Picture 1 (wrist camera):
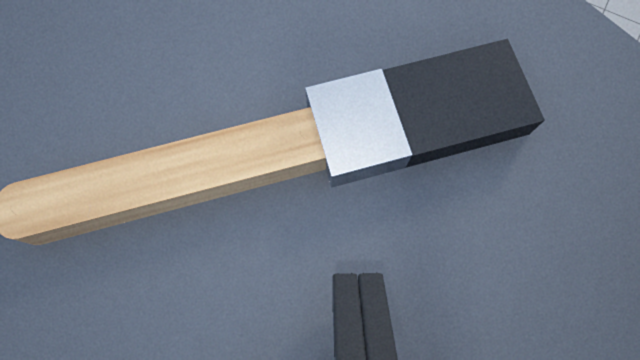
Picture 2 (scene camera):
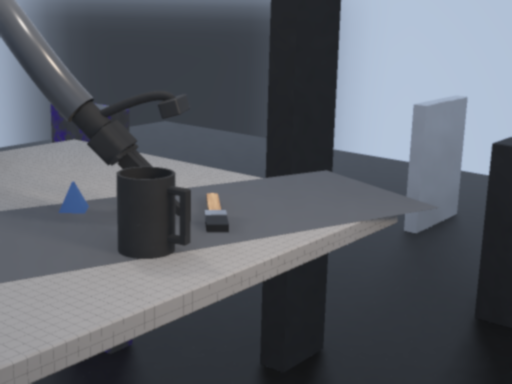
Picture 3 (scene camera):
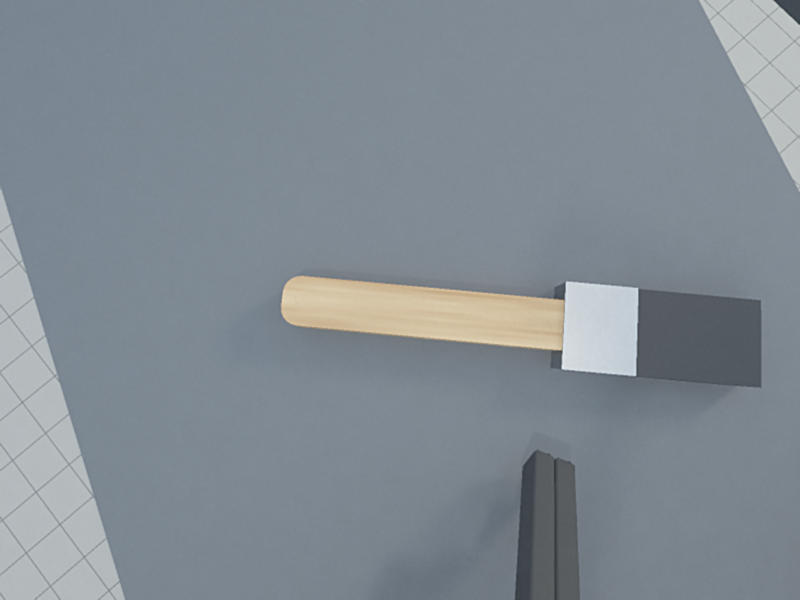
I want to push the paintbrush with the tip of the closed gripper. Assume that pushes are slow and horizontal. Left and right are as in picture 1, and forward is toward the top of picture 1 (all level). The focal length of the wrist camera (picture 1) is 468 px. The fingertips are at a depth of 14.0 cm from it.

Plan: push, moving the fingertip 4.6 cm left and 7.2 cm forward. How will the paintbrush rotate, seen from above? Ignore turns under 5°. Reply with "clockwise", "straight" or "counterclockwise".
clockwise
